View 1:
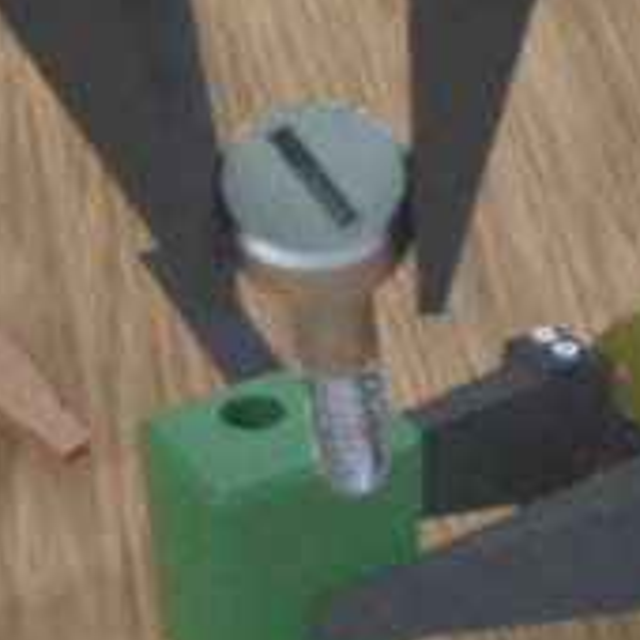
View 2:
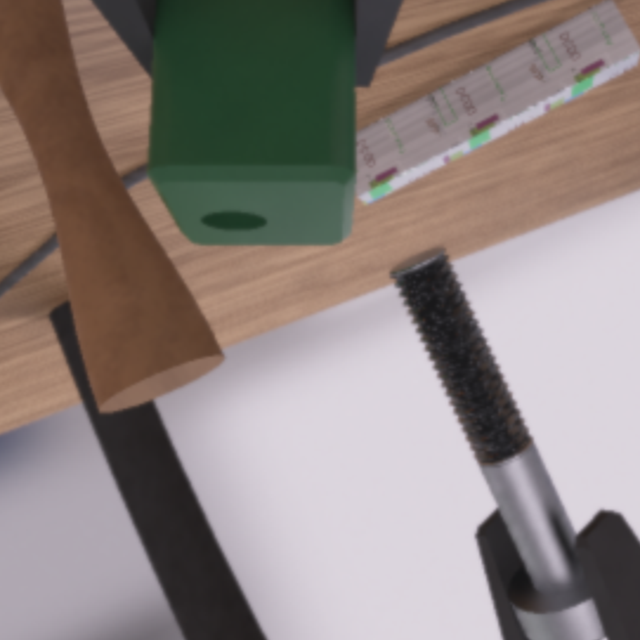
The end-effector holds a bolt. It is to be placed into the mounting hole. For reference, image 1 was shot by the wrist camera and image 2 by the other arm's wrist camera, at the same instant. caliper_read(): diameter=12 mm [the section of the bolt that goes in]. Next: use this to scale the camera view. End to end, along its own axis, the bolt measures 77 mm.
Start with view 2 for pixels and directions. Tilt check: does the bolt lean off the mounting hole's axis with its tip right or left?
left
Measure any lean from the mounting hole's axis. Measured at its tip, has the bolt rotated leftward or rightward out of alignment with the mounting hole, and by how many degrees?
Leftward, 25°
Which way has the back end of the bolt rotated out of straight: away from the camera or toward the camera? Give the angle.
Away from the camera, 21°
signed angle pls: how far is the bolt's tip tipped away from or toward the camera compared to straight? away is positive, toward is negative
-21°
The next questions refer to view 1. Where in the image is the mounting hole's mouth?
(253, 412)
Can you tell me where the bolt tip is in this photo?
(352, 464)
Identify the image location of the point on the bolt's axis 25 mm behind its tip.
(343, 393)
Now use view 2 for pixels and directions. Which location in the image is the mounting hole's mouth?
(234, 221)
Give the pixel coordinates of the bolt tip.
(416, 259)
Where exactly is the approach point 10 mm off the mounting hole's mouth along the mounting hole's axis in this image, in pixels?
(232, 273)
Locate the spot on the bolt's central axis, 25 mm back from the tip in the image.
(471, 378)
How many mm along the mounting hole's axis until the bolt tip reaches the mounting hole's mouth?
7.4 mm
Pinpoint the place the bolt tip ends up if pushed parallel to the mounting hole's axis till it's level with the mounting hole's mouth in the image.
(415, 221)
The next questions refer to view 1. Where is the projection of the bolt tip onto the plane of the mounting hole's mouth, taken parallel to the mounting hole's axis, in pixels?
(353, 501)
